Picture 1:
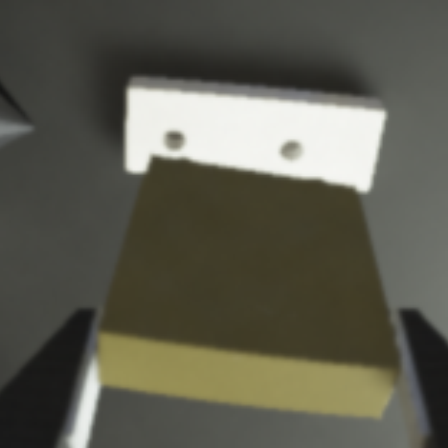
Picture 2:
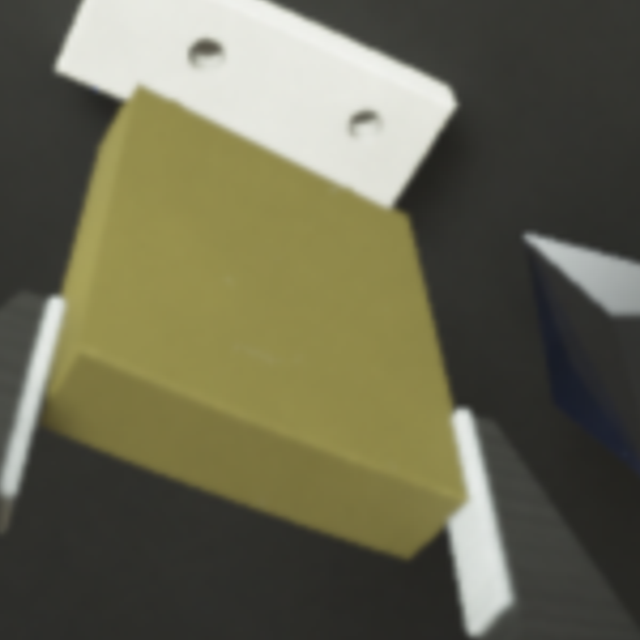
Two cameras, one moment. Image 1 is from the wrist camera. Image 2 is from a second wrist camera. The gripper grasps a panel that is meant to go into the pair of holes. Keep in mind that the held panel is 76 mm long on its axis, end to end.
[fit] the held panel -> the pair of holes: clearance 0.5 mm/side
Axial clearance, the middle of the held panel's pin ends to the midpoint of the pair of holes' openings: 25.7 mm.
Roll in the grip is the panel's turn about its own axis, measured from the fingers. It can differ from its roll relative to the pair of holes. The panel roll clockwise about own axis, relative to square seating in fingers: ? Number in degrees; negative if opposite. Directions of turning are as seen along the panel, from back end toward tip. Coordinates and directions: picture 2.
10

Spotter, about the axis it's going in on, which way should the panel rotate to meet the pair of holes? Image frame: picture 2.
Counterclockwise

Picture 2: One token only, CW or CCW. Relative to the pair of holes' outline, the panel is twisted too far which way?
CW
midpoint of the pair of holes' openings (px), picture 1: (233, 145)
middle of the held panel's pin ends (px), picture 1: (250, 176)
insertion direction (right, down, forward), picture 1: [0.00, -0.49, 0.87]
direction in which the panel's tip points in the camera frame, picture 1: [0.01, -0.49, 0.87]
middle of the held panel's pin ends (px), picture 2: (257, 157)
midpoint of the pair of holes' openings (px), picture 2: (287, 90)
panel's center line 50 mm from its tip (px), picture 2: (259, 332)
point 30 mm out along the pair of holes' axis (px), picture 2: (291, 162)
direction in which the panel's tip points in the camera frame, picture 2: [-0.01, -0.50, 0.87]
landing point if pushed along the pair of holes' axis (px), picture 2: (257, 97)
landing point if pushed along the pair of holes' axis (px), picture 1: (250, 135)

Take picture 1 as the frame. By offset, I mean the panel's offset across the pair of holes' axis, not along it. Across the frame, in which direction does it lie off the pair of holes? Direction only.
right

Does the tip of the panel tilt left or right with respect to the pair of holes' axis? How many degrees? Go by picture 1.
right, 1°
